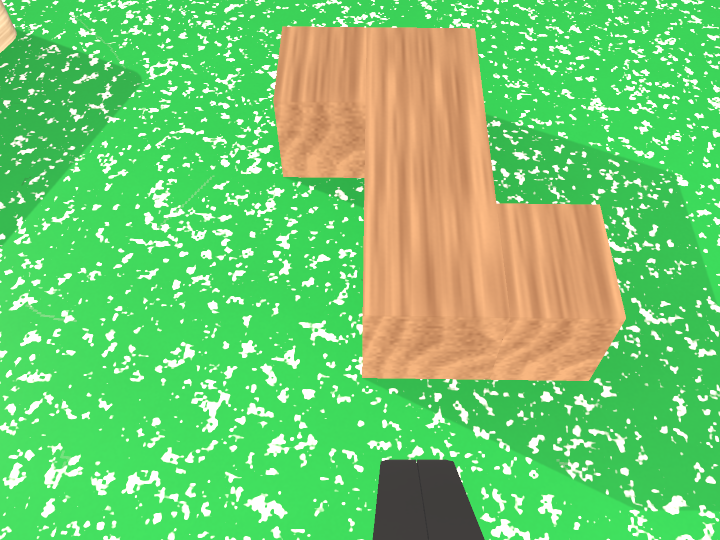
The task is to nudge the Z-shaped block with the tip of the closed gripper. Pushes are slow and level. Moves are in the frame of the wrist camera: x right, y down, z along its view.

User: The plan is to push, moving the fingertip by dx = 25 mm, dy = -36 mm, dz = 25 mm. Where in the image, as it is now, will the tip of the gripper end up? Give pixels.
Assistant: (525, 264)

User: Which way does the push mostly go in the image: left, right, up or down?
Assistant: up

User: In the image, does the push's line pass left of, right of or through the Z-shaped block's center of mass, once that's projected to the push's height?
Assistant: Right of it

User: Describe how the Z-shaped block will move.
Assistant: It slides, and turns counterclockwise by about 15° (seen from above).

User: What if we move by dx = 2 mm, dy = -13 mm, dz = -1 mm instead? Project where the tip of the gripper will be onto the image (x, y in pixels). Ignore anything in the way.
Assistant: (427, 393)
